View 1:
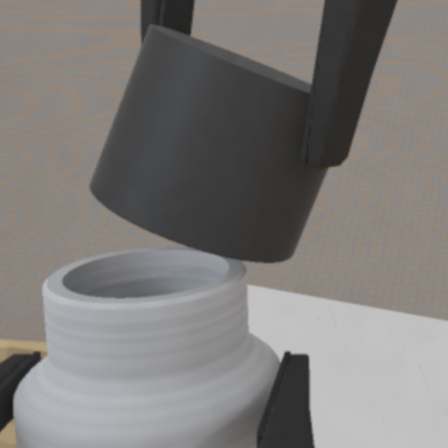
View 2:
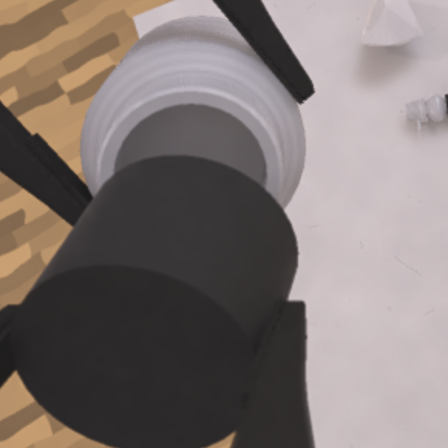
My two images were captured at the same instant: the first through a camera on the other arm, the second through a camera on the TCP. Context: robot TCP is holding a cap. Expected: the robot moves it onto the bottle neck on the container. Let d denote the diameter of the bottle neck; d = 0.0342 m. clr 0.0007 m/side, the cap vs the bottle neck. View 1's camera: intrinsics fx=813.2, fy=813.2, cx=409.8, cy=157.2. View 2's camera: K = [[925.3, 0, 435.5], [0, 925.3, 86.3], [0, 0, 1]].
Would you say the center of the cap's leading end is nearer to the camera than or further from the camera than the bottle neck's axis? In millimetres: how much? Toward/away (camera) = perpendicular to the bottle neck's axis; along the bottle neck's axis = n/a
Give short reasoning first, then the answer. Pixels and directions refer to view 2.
View 2: leading end at (193,244), bottle neck at (191,176)
View 1: leading end at (194,218), bottle neck at (147,271)
Let g be the gap along the axis, d the offset away from view 2's camera, and s the offset to the right in view 2
s ≈ 2.1 mm
In view 2 it looks 12.2 mm out along the axis: 0.28 g + 0.96 d - 0.02 s = 12.2
In view 1 it looks 9.0 mm out along the axis: 0.96 g + 0.12 d + 0.26 s = 9.0
Solving: g = 7.5 mm, d = 10.6 mm
Final answer: 10.6 mm further
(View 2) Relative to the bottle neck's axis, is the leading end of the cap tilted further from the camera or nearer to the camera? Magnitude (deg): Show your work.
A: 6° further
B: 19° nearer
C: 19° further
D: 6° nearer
Leading end at (193,244)
30 mm back along its center line: (136,363)
If it were straight, that would be at (184,313)
The difference has a component of 60.4 px further from the camera
At about 6.16 px/mm, that's 60.4 / 6.16 = 9.8 mm
Its rear end leans asin(9.8 / 30) = 19° that way, so its leading end points nearer to the camera
Final answer: B
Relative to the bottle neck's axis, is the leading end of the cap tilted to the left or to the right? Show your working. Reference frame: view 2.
Leading end at (193,244)
30 mm back along its center line: (136,363)
If it were straight, that would be at (184,313)
The difference has a component of 41.5 px to the left
At about 6.76 px/mm, that's 41.5 / 6.76 = 6.1 mm
Its rear end leans asin(6.1 / 30) = 12° that way, so its leading end points to the right
Final answer: Right
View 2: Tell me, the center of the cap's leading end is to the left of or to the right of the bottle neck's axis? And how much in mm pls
2.1 mm right
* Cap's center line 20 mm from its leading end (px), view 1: (233,118)
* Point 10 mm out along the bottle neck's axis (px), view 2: (188,192)
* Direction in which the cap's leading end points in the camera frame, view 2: [0.06, -0.46, 0.89]
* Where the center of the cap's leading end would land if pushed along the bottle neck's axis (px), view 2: (195,230)
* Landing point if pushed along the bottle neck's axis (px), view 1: (196,257)
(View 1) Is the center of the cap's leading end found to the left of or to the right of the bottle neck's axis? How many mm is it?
8.6 mm right
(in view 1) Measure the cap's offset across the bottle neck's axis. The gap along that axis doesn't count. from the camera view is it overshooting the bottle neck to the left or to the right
to the right
